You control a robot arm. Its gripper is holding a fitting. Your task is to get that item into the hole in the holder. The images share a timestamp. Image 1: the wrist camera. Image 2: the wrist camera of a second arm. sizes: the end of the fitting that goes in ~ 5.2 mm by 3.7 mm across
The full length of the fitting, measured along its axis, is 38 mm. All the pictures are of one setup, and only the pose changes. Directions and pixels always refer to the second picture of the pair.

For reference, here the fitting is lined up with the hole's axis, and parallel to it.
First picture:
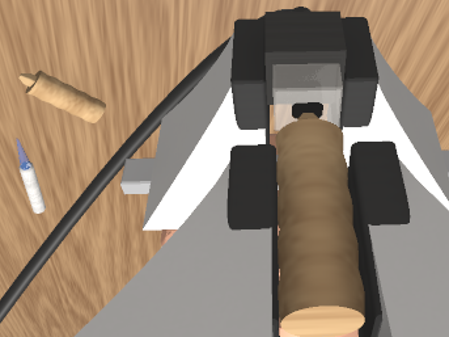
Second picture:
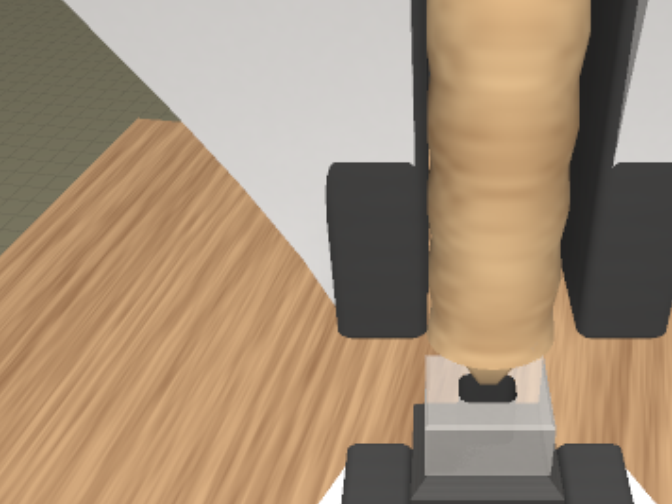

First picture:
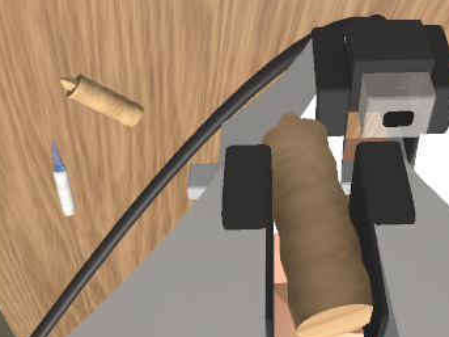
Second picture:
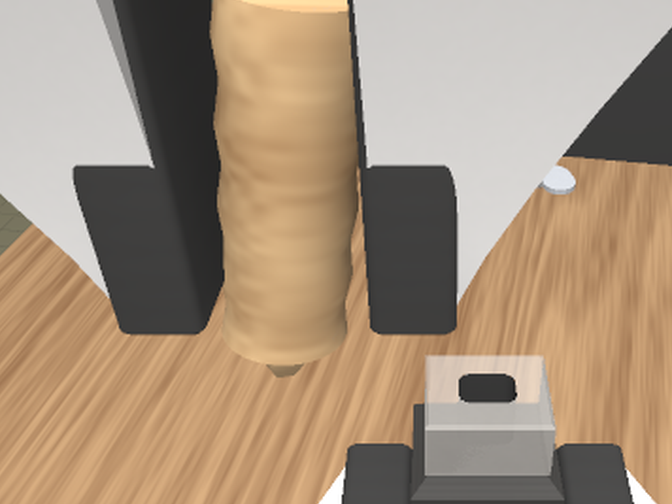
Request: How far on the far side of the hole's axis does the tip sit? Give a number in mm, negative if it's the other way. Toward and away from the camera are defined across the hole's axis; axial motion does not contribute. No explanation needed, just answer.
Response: +4
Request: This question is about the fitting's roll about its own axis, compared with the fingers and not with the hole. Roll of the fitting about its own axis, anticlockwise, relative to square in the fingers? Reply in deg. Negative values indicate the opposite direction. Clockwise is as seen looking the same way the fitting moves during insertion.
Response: +23
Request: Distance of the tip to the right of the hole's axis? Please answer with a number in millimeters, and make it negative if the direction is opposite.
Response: -21
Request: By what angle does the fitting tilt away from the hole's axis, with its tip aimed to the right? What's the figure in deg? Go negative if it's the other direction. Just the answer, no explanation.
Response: -8
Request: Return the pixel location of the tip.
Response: [284, 371]

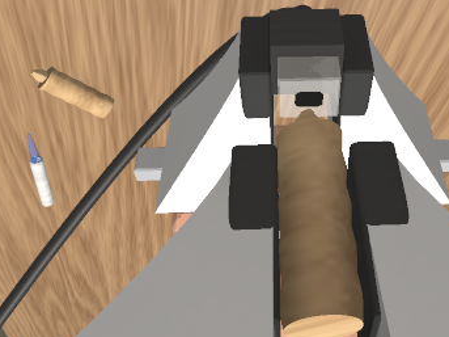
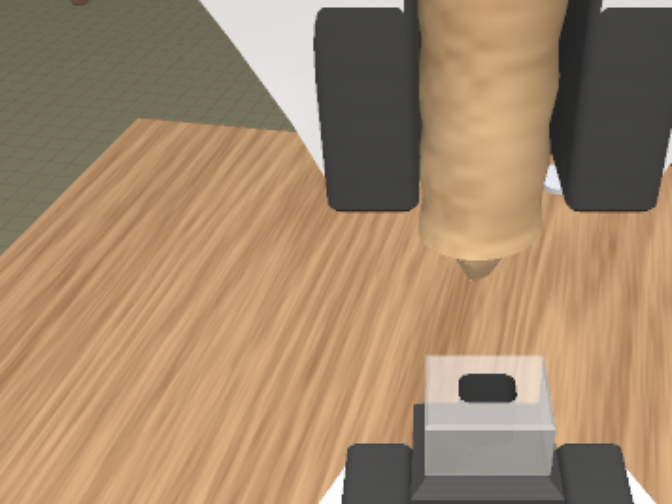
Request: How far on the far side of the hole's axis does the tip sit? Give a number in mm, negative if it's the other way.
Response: +6
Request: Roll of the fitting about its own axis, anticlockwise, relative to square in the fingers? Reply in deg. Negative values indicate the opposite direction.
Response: +32
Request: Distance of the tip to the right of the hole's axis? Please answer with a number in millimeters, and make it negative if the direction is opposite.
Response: -2
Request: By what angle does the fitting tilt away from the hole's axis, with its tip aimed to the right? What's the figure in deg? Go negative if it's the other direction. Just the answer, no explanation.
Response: -1
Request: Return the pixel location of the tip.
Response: [477, 274]

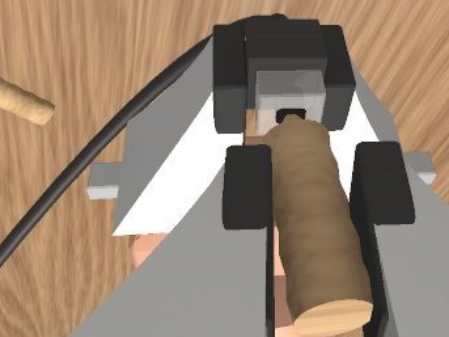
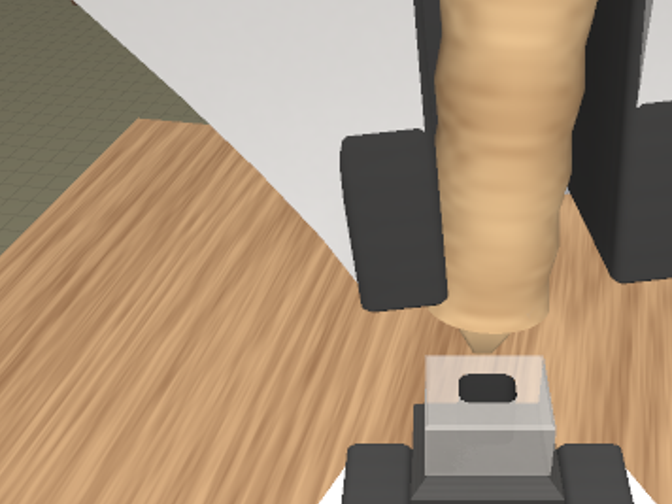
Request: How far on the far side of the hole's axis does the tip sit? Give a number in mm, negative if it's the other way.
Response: +3
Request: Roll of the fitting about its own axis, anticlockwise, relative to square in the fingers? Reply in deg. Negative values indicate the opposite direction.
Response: -6
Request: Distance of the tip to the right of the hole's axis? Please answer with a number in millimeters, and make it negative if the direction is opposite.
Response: -1
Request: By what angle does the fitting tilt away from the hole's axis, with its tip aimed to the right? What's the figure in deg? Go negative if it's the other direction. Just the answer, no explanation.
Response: -2
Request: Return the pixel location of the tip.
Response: [482, 349]

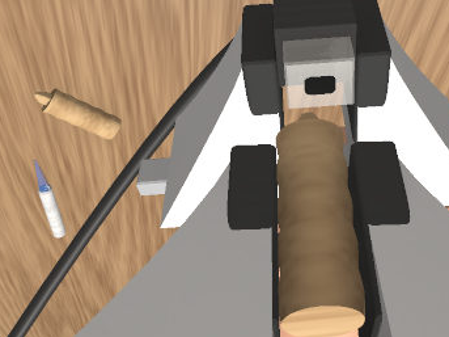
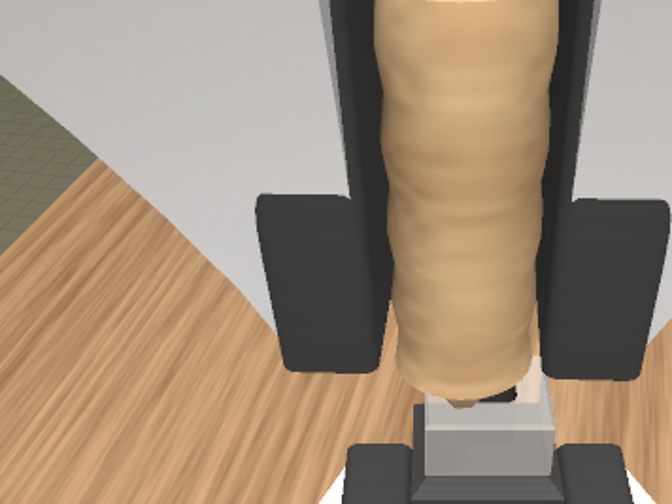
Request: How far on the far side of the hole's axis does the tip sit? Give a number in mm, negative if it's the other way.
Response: -5
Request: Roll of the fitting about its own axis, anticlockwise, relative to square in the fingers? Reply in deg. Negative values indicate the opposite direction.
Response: +9
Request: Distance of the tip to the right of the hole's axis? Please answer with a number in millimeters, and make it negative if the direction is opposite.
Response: -2
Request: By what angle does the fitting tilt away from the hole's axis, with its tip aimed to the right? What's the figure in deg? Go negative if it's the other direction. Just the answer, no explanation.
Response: +1
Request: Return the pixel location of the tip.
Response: [463, 402]
